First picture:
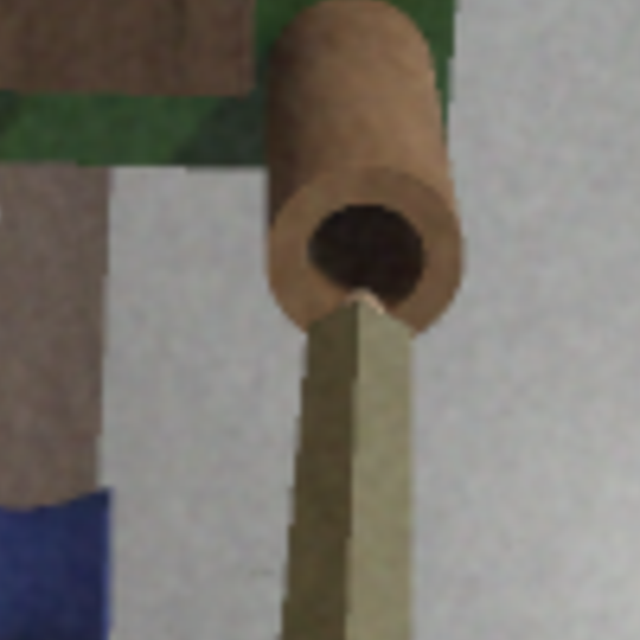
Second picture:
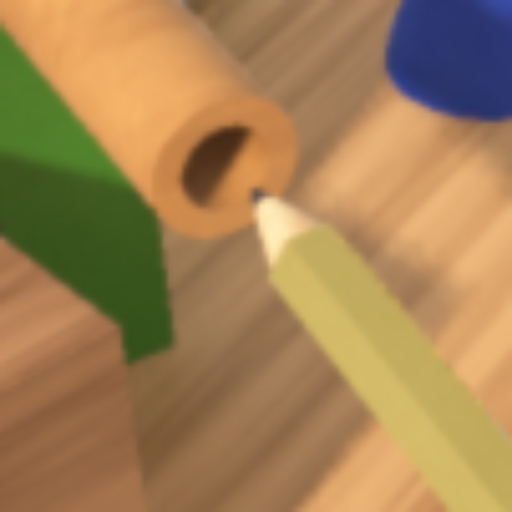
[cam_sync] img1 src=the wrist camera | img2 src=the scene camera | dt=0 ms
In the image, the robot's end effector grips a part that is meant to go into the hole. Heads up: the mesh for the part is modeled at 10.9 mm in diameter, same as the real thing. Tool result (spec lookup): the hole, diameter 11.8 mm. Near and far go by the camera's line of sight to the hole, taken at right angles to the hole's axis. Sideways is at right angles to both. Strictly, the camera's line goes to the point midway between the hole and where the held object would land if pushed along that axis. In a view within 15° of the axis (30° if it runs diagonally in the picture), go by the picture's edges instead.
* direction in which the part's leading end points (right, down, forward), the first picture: [0.07, -0.46, 0.89]
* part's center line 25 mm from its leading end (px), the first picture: [356, 400]
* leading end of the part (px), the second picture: [253, 191]
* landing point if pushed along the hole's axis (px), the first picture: [359, 270]
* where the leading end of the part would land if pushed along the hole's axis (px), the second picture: [233, 168]
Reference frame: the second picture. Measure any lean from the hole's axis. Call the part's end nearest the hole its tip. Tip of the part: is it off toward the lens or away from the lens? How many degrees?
Toward the lens, 2.0°
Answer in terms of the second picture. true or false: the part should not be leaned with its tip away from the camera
false
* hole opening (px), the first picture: [364, 260]
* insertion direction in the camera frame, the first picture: [0.03, -0.47, 0.88]
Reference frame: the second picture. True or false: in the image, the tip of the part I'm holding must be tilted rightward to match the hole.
False
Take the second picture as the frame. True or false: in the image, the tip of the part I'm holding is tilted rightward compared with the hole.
True
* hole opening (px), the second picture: [225, 167]
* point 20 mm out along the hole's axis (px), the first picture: [371, 344]
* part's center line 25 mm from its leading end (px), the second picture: [350, 311]
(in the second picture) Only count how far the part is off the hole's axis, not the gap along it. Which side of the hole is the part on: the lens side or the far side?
the far side
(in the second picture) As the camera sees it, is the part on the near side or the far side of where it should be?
the far side
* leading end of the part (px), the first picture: [360, 291]
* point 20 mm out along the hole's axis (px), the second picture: [301, 254]
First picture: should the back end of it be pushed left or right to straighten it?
right
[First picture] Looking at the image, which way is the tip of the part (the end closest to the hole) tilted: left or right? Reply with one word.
right
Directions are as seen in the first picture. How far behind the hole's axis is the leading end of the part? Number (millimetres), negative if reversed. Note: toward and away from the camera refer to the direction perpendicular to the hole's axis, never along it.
+1.0
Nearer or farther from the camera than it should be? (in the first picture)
farther
